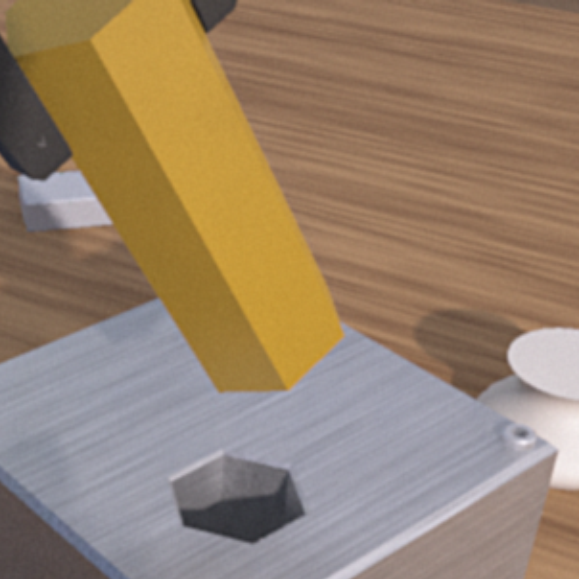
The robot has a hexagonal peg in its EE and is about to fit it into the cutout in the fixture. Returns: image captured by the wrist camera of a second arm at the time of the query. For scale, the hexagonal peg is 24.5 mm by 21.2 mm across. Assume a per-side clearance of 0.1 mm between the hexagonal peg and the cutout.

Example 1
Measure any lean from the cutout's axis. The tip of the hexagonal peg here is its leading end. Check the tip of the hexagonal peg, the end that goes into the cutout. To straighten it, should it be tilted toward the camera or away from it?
Toward the camera

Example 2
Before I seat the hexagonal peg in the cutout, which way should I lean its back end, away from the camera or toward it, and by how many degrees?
Away from the camera, by 13 degrees.

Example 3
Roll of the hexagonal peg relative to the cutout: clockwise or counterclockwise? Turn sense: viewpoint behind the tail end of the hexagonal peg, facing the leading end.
Clockwise

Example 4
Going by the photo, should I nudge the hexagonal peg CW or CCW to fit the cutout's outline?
Nudge it 4° CCW.

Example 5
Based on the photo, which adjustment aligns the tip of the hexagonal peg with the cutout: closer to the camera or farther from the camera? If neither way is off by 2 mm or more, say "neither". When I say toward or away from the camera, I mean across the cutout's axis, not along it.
neither

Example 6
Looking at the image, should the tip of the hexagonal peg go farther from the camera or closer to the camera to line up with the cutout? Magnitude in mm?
Farther, 1 mm

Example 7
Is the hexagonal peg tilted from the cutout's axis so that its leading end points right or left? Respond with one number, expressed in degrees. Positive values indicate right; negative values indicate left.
25

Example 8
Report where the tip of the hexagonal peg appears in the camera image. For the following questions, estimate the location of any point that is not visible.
(273, 339)

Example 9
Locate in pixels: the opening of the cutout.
(237, 494)

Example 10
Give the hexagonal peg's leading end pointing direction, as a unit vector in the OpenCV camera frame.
[0.44, 0.57, 0.70]

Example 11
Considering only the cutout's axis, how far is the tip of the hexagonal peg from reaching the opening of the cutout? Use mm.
32 mm

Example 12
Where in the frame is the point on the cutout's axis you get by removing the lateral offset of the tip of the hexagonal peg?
(246, 336)

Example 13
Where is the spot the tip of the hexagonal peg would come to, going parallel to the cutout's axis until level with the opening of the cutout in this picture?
(261, 498)
